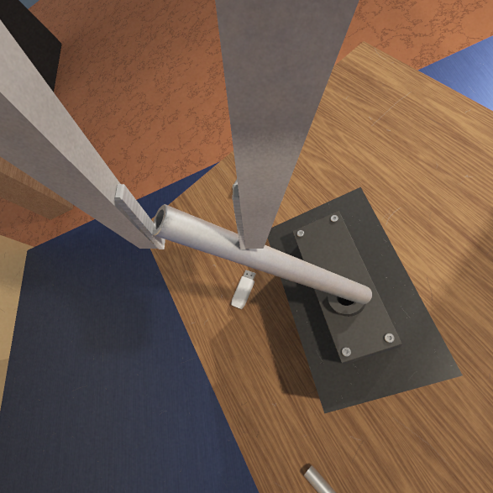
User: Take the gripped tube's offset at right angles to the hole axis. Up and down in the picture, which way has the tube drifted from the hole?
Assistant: Down

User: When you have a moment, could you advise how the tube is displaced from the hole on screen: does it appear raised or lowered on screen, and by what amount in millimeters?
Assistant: Lowered, 2.9 mm

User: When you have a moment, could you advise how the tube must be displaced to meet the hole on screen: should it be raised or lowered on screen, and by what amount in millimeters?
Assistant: Raised, 2.9 mm

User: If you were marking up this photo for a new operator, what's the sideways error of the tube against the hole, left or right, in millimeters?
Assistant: Right, 11.0 mm

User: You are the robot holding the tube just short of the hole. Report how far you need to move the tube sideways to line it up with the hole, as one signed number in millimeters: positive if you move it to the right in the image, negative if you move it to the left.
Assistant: -11.0 mm

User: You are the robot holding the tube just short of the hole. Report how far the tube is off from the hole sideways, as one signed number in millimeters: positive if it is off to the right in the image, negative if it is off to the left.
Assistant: +11.0 mm

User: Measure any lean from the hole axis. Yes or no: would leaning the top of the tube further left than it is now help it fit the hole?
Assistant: no
